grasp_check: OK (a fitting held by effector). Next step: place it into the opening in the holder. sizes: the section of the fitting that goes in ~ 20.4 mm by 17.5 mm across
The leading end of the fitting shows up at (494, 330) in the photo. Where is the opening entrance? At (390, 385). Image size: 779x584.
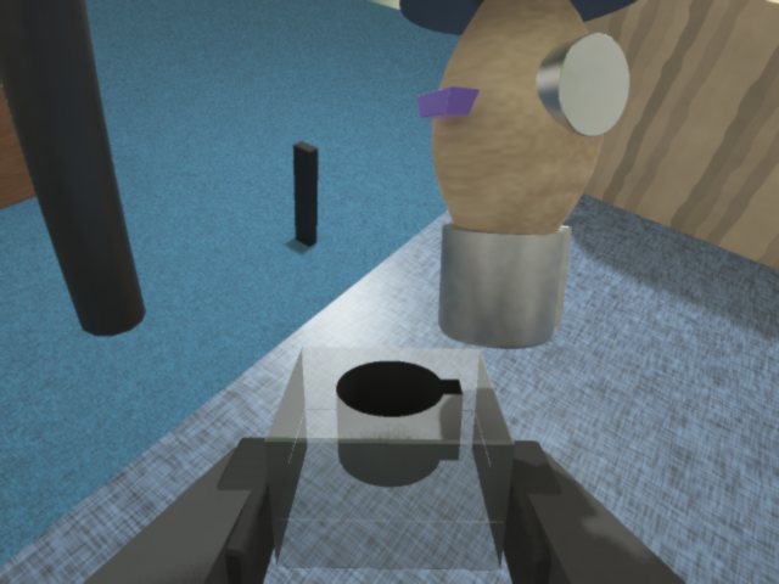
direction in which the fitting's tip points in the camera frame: [-0.02, 0.97, 0.23]
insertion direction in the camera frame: [-0.01, 0.94, 0.34]
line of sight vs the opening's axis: 59°
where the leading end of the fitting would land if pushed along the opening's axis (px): (488, 392)
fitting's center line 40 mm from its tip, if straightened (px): (520, 42)
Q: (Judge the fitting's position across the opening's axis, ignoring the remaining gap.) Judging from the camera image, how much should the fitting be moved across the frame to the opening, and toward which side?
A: 16.1 mm toward the left
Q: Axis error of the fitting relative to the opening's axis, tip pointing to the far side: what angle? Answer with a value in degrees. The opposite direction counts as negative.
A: -6
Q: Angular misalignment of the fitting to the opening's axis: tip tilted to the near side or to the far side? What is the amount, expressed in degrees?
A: near side, 6°
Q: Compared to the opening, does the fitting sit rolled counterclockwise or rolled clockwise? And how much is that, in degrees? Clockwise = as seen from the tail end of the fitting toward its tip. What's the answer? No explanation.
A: counterclockwise, 26°
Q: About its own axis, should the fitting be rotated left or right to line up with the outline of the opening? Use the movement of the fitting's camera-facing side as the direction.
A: left
